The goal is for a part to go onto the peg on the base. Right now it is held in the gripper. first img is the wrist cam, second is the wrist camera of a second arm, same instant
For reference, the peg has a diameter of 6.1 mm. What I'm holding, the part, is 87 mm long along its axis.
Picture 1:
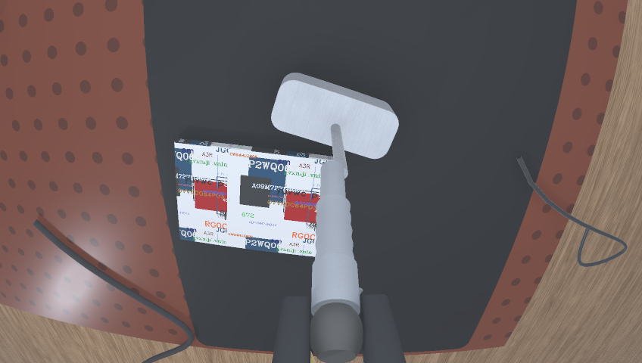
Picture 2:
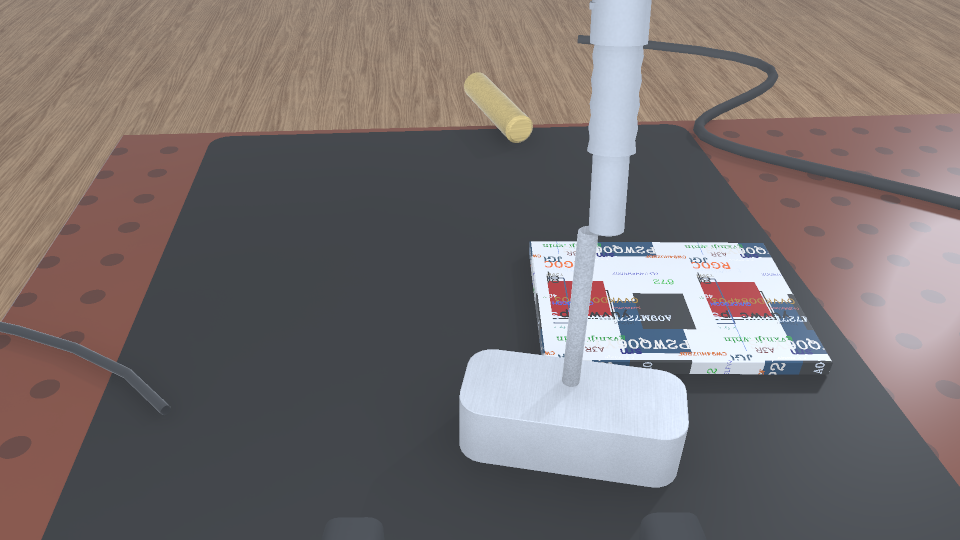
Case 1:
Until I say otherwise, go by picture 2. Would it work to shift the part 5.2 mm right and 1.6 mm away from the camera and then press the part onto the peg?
No. That move goes the wrong way. Tilt the part's rear end 3° right and 12° towards the camera, pivoting on its leading end. Move the part 5.2 mm left and 1.6 mm away from the camera. Then slide it straight on.
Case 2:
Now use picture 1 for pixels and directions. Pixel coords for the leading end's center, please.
(332, 169)
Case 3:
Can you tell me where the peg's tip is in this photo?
(341, 174)
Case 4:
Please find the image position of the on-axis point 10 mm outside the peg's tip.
(342, 184)
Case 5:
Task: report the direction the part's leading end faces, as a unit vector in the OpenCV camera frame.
[0.01, -0.65, 0.76]
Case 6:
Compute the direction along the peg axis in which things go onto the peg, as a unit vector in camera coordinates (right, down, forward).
[-0.01, -0.47, 0.88]
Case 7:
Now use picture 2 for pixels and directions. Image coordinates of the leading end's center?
(606, 230)
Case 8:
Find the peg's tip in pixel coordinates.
(588, 230)
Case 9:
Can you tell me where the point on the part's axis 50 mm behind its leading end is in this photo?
(617, 56)
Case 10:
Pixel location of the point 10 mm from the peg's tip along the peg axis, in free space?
(591, 201)
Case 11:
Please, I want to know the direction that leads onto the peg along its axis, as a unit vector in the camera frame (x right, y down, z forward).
[-0.02, 0.82, 0.58]
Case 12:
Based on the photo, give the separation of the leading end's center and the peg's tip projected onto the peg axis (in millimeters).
1.7 mm
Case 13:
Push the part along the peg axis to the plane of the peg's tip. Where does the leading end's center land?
(605, 235)
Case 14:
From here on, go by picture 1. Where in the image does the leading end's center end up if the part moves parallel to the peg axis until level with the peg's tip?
(332, 167)
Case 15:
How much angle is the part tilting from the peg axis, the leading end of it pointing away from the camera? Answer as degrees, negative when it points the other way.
-12
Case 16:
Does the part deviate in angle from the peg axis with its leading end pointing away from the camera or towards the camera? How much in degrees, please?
Towards, 12°
